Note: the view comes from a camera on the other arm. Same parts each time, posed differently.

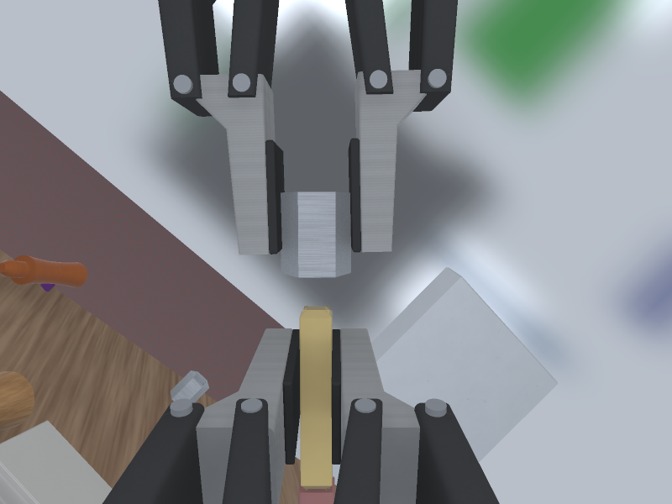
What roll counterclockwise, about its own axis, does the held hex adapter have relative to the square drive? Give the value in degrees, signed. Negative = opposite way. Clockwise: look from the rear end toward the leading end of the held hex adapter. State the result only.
+4
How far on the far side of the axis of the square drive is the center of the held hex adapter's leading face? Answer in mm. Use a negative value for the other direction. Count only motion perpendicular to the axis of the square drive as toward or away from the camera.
0
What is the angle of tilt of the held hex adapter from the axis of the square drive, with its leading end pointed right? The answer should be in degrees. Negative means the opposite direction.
0
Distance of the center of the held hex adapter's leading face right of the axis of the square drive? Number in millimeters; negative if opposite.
0
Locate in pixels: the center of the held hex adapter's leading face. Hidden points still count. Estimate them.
[316, 273]
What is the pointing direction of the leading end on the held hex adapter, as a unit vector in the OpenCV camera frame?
[0.00, 1.00, 0.09]
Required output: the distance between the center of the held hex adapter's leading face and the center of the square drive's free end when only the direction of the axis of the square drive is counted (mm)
10

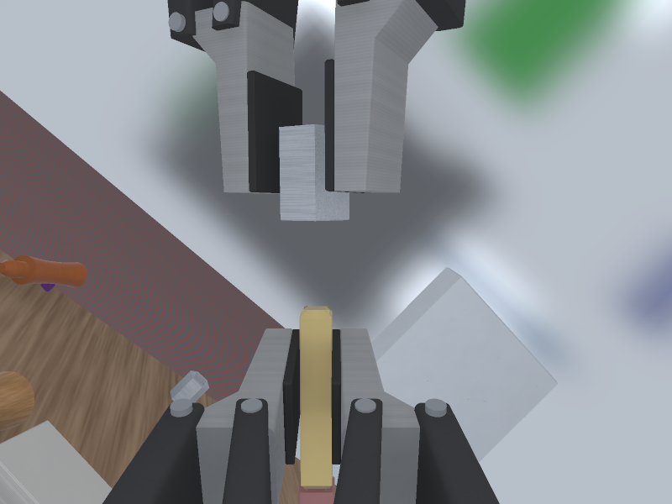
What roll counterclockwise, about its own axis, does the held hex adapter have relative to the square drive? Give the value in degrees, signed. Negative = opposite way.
-27
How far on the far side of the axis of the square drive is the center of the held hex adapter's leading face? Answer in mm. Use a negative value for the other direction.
-11
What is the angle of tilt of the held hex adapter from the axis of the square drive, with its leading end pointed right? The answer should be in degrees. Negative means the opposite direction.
0
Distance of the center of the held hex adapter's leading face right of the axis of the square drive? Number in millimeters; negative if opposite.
0
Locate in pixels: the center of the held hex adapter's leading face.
[314, 219]
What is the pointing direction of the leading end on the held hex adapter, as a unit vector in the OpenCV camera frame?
[0.00, 0.99, 0.10]
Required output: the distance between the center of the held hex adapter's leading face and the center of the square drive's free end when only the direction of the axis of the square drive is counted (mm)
27

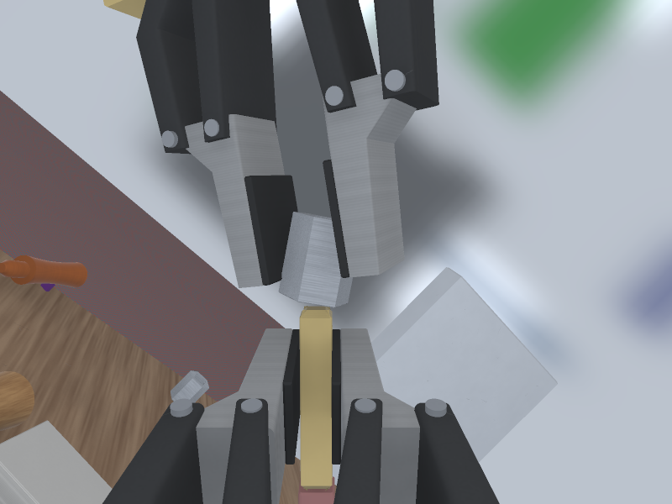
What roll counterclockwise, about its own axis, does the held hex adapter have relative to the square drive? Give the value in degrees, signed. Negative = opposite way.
+8
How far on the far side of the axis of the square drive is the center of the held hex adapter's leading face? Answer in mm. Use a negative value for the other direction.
-2
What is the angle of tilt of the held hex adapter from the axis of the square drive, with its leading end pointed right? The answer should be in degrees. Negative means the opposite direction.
-11
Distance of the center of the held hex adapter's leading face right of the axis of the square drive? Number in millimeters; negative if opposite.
-1
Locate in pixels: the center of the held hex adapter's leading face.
[313, 298]
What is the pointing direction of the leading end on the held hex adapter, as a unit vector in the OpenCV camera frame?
[-0.19, 0.98, 0.10]
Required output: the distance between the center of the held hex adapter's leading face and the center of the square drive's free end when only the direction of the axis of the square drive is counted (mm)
3

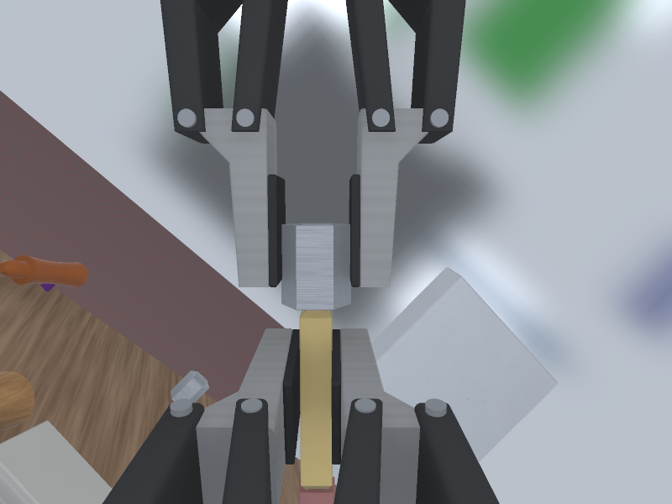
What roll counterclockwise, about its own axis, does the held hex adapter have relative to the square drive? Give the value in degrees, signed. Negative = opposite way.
0
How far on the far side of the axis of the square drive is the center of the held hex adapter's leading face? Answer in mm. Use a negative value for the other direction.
0
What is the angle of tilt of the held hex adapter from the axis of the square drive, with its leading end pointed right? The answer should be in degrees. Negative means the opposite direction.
0
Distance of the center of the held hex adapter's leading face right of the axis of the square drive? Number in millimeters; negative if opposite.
0
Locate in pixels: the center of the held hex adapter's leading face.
[316, 304]
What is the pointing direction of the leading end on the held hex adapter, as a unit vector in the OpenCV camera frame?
[0.00, 1.00, 0.09]
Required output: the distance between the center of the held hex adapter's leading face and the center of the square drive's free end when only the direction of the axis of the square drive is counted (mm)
1

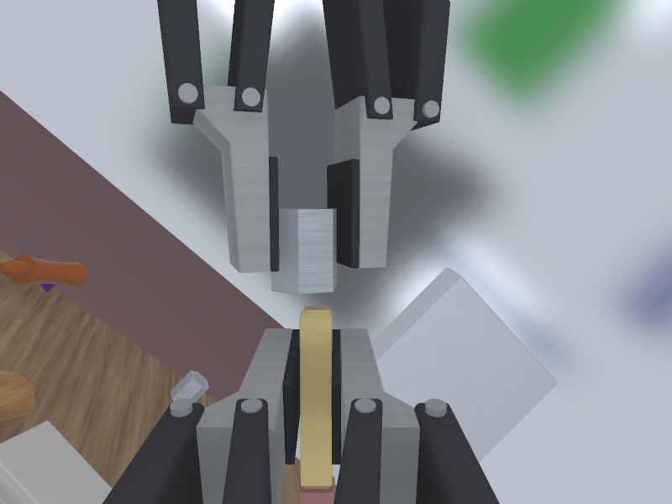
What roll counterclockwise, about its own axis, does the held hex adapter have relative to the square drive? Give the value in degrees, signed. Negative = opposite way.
+24
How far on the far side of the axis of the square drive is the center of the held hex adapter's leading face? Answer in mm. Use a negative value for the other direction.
+1
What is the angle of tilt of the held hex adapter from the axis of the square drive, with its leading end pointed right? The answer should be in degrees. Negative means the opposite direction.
0
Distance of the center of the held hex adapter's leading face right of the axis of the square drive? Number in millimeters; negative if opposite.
-3
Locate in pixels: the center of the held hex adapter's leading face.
[305, 288]
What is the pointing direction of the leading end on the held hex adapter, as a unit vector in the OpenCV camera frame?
[0.00, 1.00, 0.09]
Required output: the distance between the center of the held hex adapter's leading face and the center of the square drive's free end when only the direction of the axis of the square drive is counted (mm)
6

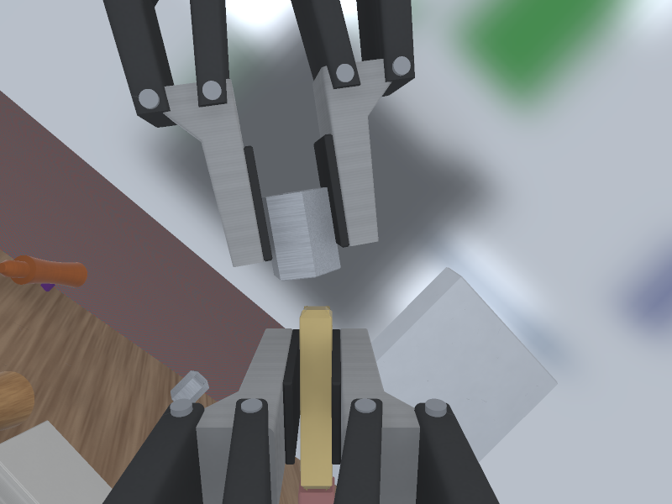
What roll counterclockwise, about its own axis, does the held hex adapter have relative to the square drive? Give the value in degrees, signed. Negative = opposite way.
-13
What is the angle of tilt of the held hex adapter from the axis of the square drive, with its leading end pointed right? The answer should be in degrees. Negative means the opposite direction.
+9
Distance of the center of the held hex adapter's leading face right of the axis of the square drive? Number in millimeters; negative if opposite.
-3
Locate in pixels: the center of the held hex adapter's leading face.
[307, 272]
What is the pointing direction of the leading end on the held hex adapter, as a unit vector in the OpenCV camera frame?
[0.15, 0.98, 0.15]
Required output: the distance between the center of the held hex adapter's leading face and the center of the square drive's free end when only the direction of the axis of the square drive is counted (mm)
11

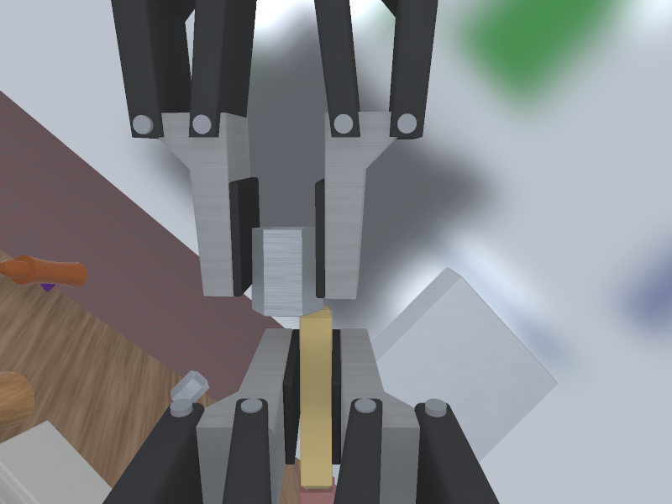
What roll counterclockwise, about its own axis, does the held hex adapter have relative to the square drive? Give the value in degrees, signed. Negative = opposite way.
-2
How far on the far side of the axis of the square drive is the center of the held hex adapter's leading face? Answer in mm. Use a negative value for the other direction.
-3
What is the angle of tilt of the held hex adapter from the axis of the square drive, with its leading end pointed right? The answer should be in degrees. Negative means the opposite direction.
0
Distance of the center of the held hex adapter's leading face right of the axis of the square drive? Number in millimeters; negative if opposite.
-8
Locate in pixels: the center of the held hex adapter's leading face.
[287, 309]
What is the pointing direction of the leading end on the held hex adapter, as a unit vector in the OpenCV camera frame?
[0.00, 1.00, 0.09]
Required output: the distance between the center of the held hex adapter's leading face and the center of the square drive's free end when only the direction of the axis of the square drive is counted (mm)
0
